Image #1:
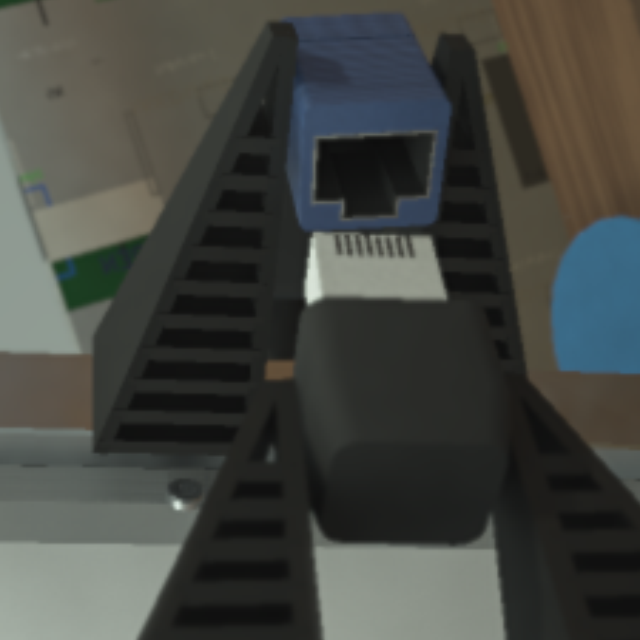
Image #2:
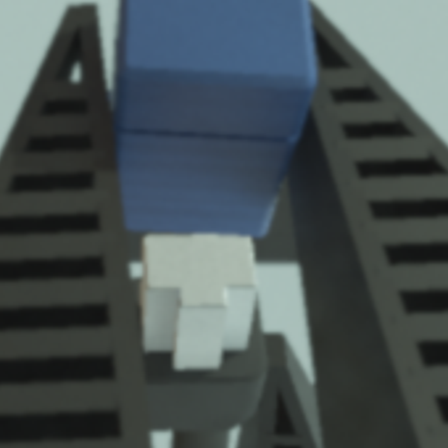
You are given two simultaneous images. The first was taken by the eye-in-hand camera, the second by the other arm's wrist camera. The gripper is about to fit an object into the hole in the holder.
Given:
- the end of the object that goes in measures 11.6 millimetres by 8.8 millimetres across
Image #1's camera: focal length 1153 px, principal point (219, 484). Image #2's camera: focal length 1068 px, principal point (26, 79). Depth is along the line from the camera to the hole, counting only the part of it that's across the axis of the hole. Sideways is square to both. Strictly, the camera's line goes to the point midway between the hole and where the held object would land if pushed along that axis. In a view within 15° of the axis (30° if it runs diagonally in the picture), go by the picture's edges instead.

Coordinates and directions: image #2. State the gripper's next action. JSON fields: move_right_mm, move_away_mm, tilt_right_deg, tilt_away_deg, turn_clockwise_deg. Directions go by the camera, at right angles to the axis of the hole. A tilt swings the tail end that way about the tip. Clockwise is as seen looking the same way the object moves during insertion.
{"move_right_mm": -3.4, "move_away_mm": 2.1, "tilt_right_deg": -4, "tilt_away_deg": 1, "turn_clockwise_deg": -4}
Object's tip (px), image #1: (366, 261)
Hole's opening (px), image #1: (373, 167)
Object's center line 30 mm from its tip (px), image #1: (406, 472)
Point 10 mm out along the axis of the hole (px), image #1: (390, 215)
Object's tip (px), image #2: (198, 260)
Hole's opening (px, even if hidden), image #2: (184, 167)
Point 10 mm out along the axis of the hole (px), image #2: (174, 218)
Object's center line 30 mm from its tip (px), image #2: (186, 378)
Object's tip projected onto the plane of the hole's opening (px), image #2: (215, 192)
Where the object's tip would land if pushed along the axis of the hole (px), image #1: (344, 191)
